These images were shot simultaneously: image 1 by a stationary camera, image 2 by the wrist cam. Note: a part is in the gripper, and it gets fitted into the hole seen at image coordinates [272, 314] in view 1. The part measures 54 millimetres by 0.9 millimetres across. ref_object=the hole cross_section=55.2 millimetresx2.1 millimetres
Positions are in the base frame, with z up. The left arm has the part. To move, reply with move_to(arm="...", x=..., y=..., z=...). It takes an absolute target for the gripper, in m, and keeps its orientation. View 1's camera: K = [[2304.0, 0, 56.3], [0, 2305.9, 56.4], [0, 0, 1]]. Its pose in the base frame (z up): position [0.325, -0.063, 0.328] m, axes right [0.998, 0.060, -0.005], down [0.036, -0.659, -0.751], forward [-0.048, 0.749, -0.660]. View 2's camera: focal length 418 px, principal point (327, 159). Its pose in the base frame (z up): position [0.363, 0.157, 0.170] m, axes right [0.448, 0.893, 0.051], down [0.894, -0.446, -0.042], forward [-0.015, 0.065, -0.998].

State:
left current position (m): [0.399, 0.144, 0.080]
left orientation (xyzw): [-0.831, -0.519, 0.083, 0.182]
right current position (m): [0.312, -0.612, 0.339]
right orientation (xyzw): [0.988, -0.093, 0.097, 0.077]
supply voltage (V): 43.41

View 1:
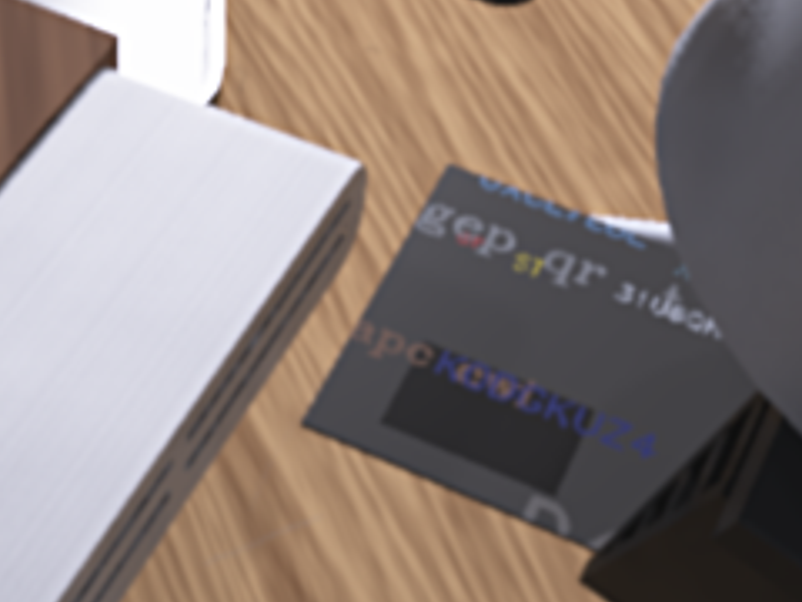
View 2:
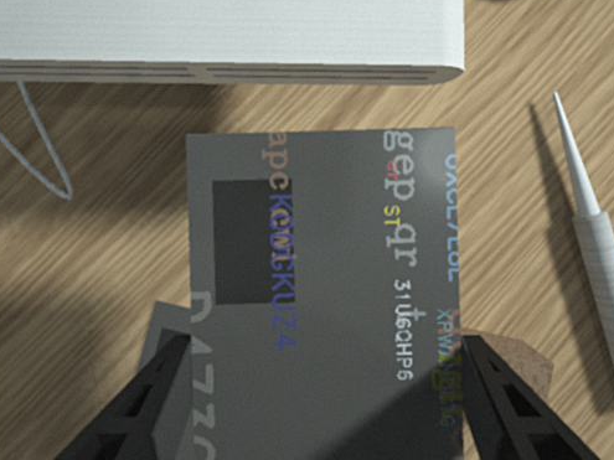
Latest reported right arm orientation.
[0.988, -0.093, 0.097, 0.077]
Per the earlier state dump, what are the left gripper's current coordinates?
[0.399, 0.144, 0.080]
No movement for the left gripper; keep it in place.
move_to(arm="left", x=0.399, y=0.144, z=0.080)
